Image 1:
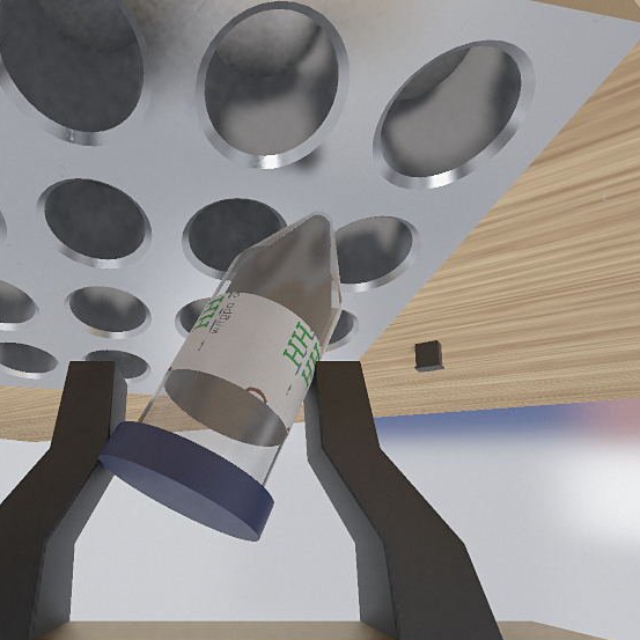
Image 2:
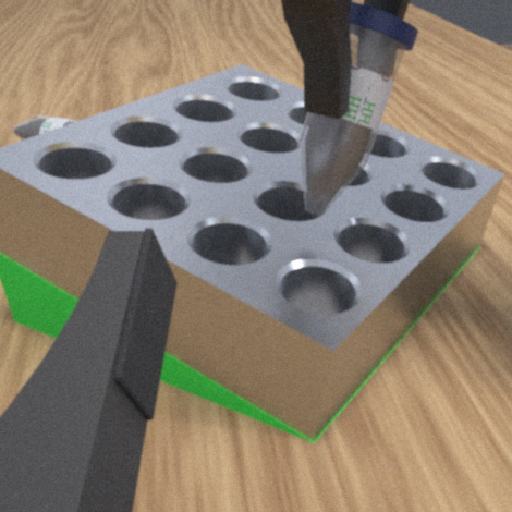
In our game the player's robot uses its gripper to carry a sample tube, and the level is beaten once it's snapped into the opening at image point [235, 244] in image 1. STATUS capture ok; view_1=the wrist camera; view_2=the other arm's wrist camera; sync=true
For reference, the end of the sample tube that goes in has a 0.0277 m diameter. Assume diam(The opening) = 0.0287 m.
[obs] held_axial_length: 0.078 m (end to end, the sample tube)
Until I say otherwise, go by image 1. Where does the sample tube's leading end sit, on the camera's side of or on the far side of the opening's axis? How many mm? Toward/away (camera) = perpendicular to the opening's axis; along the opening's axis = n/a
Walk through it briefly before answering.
Image 1: leading end at [320, 223], opening at [235, 244]
Image 2: leading end at [313, 212], opening at [291, 200]
Let g be the gap along the axis, d the offset away from image 1's camera, and s the offset to the right in image 1
s ≈ 23.4 mm
In image 1 it looks -4.1 mm out along the axis: 0.71 g + 0.7 d - 0.08 s = -4.1
In image 2 it looks 9.5 mm across the axis (right is positive): -0.98 d - 0.21 s = 9.5
Solving: g = 11.4 mm, d = -14.7 mm
=> camera's side, 14.7 mm

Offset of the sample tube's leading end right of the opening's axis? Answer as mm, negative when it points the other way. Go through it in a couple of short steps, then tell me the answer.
Leading end at [320, 223], opening at [235, 244]
Gap along the axis ≈ 11.7 mm
Pushed straight in, it lands at [315, 190]
Its miss has a component of 83.7 px right
Scale that way ≈ 3.58 px/mm
Offset = 83.7 / 3.58 = 23.4 mm
=> +23.4

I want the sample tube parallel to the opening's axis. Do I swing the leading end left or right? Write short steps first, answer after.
Leading end at [320, 223]
50 mm back along its center line: [238, 381]
If it were straight, that would be at [343, 402]
The difference has a component of 103.6 px left
At about 4.88 px/mm, that's 103.6 / 4.88 = 21.2 mm
Its tail end leans asin(21.2 / 50) = 25° that way, so its leading end points right
=> left

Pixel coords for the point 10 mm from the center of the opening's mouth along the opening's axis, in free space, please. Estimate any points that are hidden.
[236, 270]

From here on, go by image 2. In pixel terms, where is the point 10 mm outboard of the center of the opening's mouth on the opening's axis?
[293, 180]

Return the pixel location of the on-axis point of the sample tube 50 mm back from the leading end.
[353, 89]

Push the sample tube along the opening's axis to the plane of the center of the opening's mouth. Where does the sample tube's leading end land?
[309, 236]

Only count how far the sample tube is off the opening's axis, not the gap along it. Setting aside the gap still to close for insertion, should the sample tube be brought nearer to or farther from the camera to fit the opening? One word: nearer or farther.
farther

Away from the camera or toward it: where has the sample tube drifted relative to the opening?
Toward it
